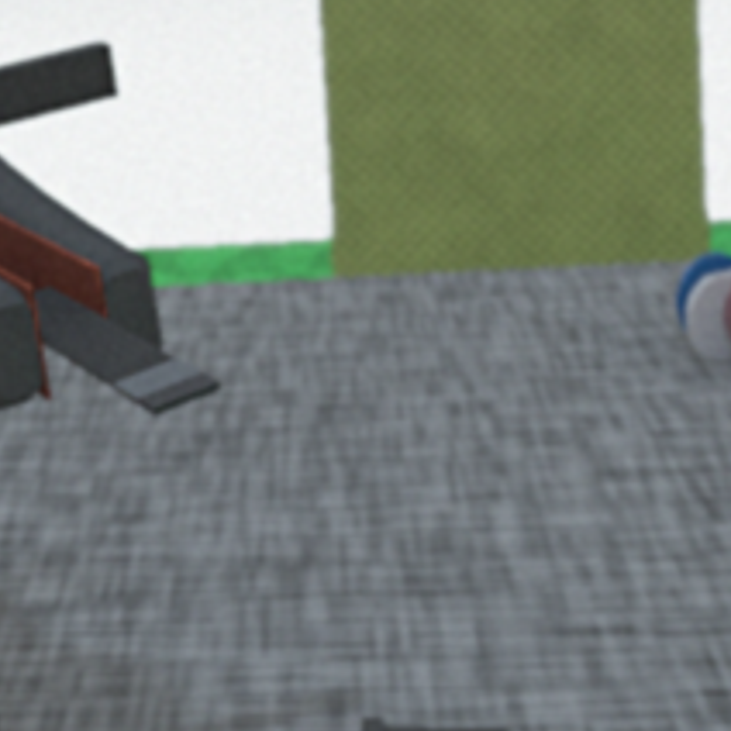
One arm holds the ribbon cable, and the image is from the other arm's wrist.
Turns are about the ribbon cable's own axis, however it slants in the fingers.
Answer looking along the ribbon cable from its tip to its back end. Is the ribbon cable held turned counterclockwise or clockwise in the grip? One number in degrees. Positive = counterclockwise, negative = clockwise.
4

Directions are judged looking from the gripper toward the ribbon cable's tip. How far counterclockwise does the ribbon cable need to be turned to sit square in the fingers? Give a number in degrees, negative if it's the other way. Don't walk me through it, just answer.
4

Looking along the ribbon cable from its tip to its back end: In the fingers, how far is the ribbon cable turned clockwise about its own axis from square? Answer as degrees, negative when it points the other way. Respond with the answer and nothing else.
-4
